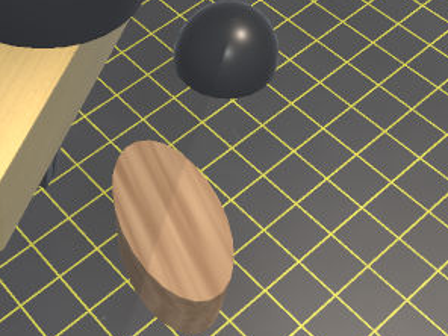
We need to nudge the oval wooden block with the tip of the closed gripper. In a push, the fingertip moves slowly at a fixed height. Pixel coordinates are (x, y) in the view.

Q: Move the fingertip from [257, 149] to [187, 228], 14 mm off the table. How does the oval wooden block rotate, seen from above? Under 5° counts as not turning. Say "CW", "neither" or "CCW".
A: neither
